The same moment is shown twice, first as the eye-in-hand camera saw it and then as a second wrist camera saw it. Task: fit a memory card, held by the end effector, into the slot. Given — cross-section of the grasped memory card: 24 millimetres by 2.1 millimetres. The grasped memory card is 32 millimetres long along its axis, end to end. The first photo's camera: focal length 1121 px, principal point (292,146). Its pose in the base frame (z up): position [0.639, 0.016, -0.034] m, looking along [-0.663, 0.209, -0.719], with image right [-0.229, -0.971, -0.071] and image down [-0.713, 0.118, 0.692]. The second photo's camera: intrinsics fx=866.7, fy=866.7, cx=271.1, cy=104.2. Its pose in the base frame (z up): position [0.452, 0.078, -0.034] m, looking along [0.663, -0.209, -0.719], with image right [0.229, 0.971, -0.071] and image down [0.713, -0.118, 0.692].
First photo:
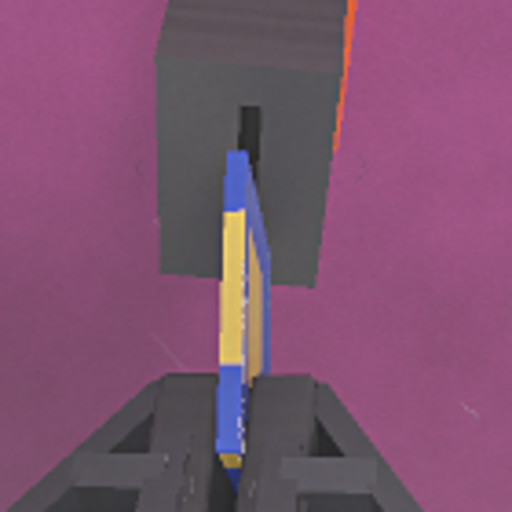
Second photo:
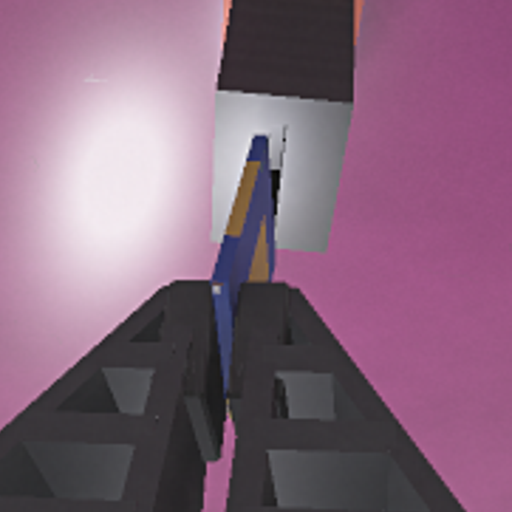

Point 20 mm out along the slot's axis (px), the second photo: (263,285)
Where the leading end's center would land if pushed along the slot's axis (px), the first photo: (253,182)
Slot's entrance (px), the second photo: (272,178)
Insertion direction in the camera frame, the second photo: [0.07, -0.69, 0.72]
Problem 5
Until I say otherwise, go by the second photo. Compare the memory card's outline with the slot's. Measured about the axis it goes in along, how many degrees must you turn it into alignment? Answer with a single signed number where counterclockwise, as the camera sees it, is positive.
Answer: -8 degrees
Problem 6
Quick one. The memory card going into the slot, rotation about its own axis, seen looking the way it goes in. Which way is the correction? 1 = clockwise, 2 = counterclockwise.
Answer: 1
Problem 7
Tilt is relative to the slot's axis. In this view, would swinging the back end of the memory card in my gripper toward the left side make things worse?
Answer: Yes
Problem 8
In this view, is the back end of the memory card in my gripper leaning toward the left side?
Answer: Yes
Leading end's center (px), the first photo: (250,207)
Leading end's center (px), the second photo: (265,198)
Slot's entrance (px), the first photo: (246,183)
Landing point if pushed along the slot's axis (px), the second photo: (267,179)
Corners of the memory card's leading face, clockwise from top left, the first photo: (226,150), (246,149), (270,256), (253,256)
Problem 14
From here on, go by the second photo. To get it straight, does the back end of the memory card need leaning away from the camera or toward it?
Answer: Away from the camera
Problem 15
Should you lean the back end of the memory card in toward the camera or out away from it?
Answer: away
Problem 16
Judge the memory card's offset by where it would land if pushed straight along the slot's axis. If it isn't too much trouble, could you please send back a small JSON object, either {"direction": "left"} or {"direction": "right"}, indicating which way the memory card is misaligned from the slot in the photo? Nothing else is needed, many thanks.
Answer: {"direction": "left"}
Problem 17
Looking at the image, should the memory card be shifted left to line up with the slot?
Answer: No
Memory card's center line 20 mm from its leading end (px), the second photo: (244,287)
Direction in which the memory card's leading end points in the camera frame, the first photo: [0.00, -0.84, 0.55]
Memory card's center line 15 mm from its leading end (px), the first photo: (247,330)
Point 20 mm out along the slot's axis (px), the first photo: (227,322)
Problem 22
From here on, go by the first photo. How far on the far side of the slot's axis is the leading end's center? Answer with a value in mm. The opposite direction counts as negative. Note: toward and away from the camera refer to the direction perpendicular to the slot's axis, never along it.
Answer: -0.4
